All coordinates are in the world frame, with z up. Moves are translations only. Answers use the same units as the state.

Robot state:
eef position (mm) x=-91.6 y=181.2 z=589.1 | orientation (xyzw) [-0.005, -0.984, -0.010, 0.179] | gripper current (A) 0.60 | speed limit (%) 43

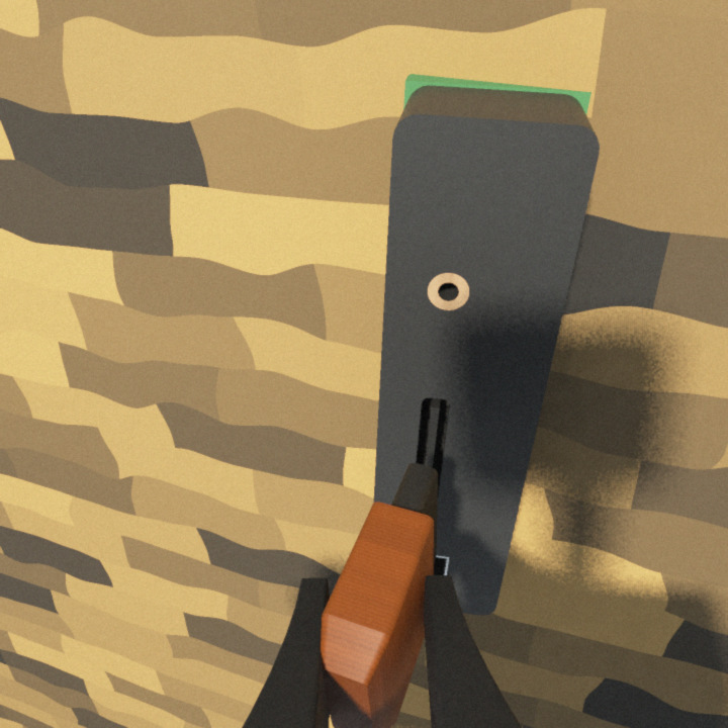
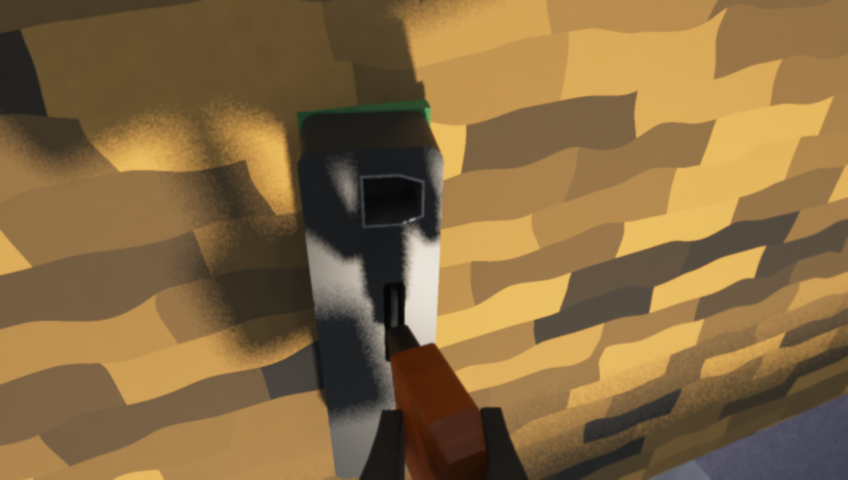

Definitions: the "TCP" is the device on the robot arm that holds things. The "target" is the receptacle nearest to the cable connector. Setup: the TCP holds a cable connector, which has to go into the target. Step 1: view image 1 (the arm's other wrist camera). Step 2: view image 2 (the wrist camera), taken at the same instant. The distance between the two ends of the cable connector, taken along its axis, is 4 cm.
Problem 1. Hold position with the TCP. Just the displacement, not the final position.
x=0.0 y=0.0 z=0.0
